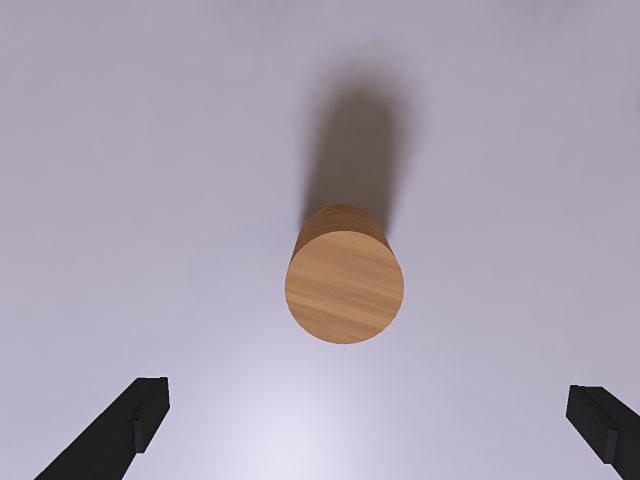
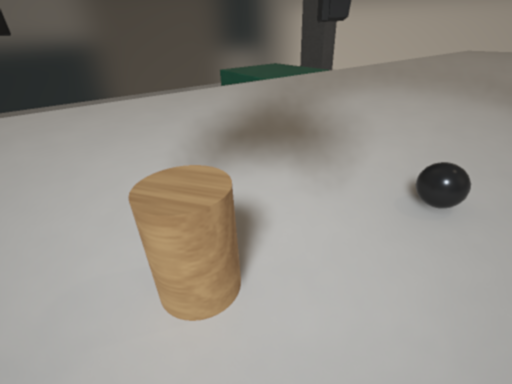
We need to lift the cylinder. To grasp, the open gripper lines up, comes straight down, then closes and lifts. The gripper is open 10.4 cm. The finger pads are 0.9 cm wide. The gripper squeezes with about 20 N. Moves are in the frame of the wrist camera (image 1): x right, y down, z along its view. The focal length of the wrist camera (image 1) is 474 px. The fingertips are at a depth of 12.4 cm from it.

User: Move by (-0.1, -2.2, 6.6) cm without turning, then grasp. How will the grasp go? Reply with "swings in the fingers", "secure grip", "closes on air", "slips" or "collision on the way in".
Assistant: secure grip

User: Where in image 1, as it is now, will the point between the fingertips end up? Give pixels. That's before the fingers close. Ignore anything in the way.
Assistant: (347, 287)

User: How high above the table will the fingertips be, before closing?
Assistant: 5.8 cm

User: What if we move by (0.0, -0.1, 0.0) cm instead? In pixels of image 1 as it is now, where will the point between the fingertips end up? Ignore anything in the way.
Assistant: (366, 391)

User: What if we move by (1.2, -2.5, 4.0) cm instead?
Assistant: (388, 284)

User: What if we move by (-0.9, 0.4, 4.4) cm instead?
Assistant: (328, 366)

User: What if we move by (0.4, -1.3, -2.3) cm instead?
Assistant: (397, 370)
